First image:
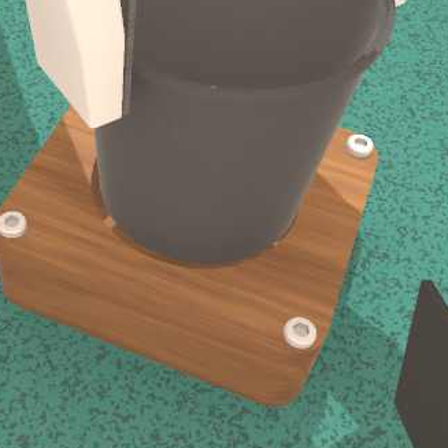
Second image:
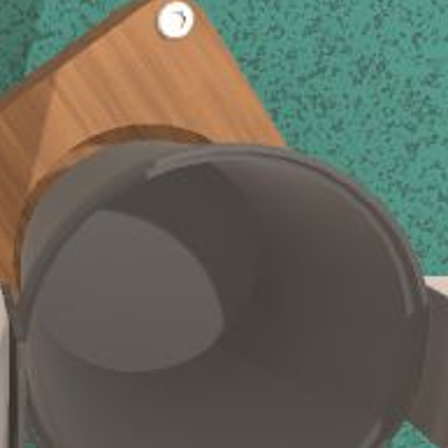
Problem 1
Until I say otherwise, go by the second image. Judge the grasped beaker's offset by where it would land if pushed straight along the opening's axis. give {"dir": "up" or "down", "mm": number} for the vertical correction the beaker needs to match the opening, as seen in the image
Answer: {"dir": "up", "mm": 1.4}
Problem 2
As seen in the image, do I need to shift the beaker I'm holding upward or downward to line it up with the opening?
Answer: upward
